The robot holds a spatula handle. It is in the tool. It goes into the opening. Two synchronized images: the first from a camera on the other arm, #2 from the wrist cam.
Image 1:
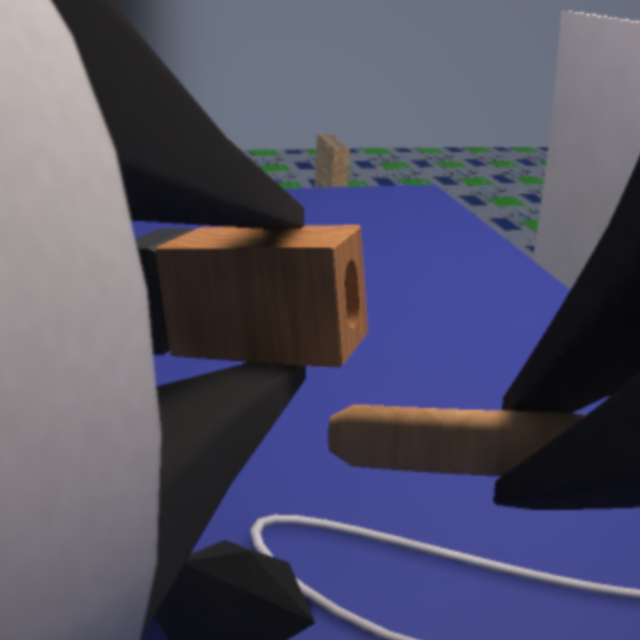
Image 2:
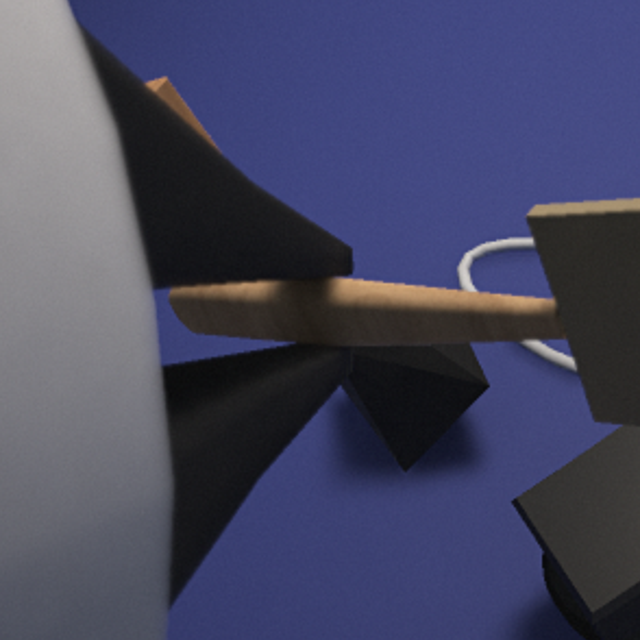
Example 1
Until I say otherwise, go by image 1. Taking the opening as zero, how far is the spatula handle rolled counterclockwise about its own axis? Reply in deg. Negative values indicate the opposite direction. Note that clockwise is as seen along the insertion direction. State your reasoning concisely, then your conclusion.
Across its leading end, its midline runs from [331, 415] to [331, 451]
Matched to the opening, that would run from [330, 417] to [333, 450]
So it's rolled about 13° clockwise
=> -13
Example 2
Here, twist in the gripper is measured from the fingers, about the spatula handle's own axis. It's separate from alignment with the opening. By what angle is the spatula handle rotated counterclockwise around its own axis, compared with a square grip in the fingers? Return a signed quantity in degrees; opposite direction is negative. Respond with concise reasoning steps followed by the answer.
Across its leading end, its midline runs from [331, 415] to [331, 451]
Square in the fingers, that would run from [335, 416] to [328, 451]
So it's rolled about 32° counterclockwise
=> +32
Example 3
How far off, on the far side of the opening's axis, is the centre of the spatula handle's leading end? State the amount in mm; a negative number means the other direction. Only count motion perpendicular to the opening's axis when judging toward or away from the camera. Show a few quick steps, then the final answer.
Image 1: leading end at [331, 433], opening at [352, 293]
Image 2: leading end at [180, 304], opening at [172, 155]
Let g be the gap along the axis, d the offset away from image 1's camera, and s the offset downward in image 1
s ≈ 25.6 mm
In image 1 it looks -3.0 mm out along the axis: 0.96 g + 0.29 d - 0.03 s = -3.0
In image 2 it looks -3.3 mm out along the axis: 0.57 g + 0.81 d + 0.13 s = -3.3
Solving: g = 0.2 mm, d = -8.3 mm
=> -8.3
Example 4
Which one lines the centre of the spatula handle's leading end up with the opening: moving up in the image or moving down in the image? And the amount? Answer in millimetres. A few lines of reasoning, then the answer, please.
Leading end at [331, 433], opening at [352, 293]
Gap along the axis ≈ 0.1 mm
Pushed straight in, it lands at [331, 433]
Its miss has a component of 141.2 px down in the image
Scale that way ≈ 5.51 px/mm
Offset = 141.2 / 5.51 = 25.6 mm
=> Up, 25.6 mm
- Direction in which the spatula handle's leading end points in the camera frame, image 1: [-0.92, 0.03, 0.39]
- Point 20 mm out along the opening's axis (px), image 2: [241, 143]
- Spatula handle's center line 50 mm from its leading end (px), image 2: [387, 314]
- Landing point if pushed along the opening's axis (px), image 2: [180, 304]
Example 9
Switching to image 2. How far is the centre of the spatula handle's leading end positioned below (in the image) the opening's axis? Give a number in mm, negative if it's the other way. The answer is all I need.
+26.9
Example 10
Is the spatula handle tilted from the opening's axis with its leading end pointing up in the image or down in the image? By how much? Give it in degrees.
0 deg
